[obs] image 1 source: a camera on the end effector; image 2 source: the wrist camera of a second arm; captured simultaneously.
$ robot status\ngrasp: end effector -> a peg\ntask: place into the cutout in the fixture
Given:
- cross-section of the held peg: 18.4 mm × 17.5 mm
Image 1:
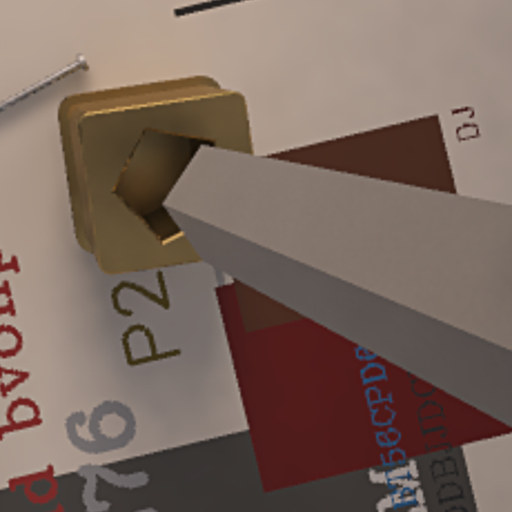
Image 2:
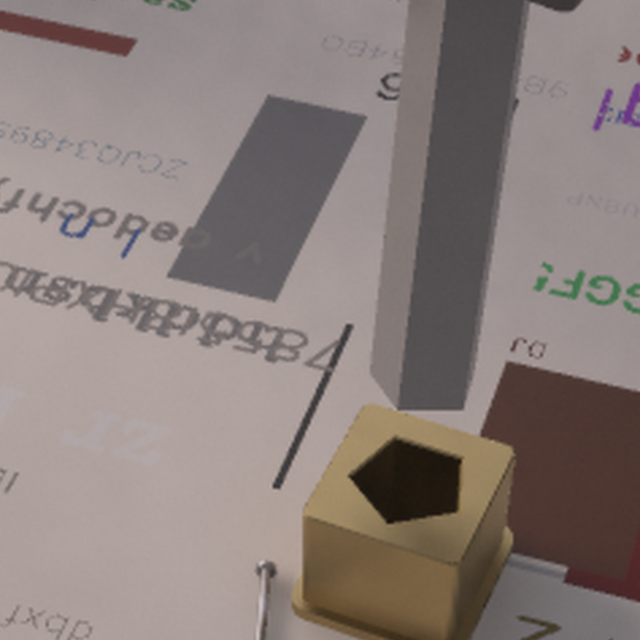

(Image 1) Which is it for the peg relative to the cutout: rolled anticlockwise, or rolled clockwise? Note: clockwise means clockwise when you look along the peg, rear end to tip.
clockwise

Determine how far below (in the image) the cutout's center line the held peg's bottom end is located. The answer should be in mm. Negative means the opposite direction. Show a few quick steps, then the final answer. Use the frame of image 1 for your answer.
Tip at (220, 202), cutout at (172, 183)
Gap along the axis ≈ 21.4 mm
Pushed straight in, it lands at (189, 180)
Its miss has a component of 2.5 px toward the top of the picture
Scale that way ≈ 5.4 px/mm
Offset = 2.5 / 5.4 = 0.5 mm
So: -0.5

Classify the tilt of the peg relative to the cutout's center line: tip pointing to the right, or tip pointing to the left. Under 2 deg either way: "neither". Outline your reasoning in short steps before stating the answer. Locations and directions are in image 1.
Tip at (220, 202)
50 mm back along its center line: (432, 276)
If it were straight, that would be at (354, 296)
The difference has a component of 81.9 px to the right
At about 10.07 px/mm, that's 81.9 / 10.07 = 8.1 mm
Its rear end leans asin(8.1 / 50) = 9° that way, so its tip points to the left
So: left

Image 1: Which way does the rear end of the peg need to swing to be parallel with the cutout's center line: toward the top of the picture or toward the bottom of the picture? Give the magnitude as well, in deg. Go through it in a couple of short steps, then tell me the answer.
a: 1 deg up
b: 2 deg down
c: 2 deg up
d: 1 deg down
Tip at (220, 202)
50 mm back along its center line: (432, 276)
If it were straight, that would be at (354, 296)
The difference has a component of 18.7 px toward the top of the picture
At about 10.07 px/mm, that's 18.7 / 10.07 = 1.9 mm
Its rear end leans asin(1.9 / 50) = 2° that way, so its tip points toward the bottom of the picture
So: b
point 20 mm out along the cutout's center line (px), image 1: (198, 203)
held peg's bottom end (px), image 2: (424, 383)
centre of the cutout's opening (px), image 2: (410, 480)
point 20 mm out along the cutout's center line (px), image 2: (417, 401)
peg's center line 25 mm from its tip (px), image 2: (440, 257)
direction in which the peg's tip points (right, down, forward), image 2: [-0.08, 0.74, 0.67]
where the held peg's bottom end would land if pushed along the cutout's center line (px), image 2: (417, 468)
